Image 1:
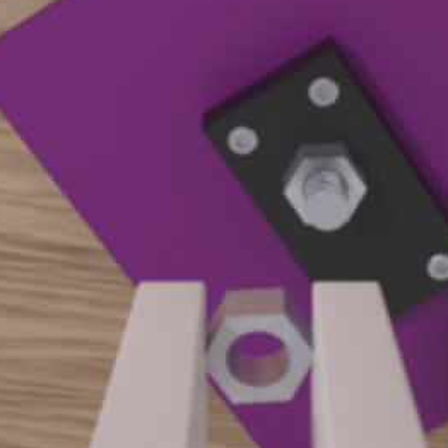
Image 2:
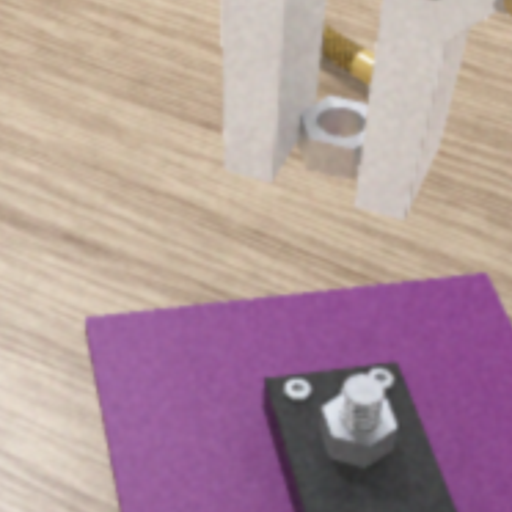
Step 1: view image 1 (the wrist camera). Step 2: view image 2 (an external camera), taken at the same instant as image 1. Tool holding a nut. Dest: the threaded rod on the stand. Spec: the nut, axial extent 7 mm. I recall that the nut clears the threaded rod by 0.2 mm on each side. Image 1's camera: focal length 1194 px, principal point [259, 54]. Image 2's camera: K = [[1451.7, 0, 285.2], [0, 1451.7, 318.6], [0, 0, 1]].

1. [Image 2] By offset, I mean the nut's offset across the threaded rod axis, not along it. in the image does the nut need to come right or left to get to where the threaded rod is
right
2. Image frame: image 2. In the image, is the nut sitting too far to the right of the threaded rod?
No
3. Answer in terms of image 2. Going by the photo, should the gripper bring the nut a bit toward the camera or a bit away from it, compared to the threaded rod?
A bit toward the camera, 8.4 mm.
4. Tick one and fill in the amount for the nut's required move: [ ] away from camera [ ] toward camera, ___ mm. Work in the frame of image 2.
Toward camera, 8.4 mm
